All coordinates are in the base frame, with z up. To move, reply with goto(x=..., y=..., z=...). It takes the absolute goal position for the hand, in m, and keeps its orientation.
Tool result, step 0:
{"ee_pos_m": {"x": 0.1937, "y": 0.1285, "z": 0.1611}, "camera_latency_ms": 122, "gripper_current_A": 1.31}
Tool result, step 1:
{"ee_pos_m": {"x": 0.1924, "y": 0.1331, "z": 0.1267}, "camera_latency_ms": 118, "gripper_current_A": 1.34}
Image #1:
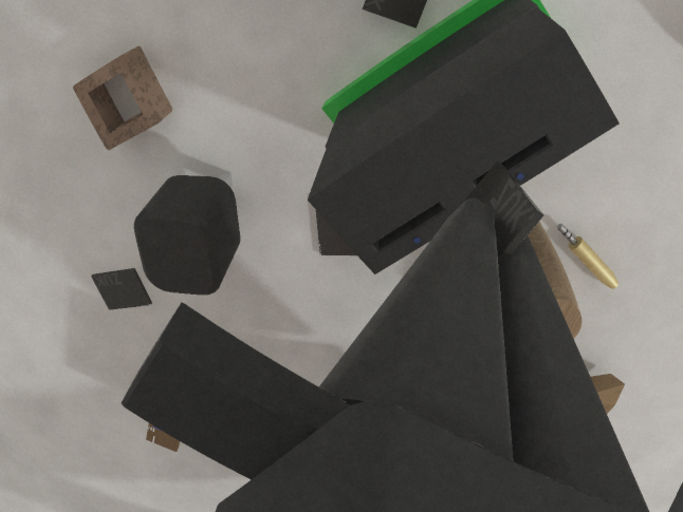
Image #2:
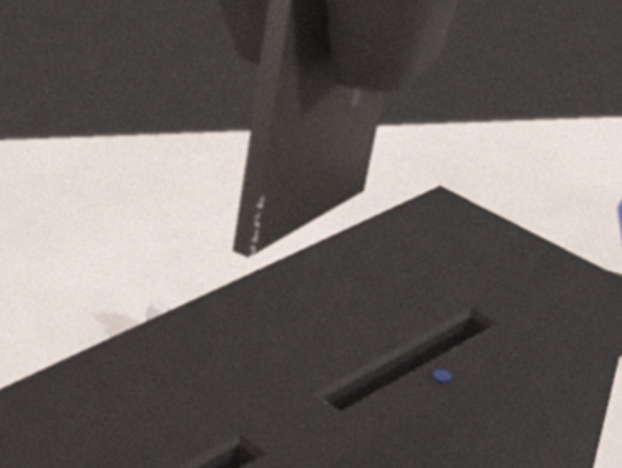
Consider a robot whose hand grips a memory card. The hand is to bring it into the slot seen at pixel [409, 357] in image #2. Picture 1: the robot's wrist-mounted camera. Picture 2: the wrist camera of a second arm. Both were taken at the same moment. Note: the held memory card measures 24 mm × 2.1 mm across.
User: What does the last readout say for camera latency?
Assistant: 118 ms

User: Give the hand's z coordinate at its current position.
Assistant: 0.1267 m
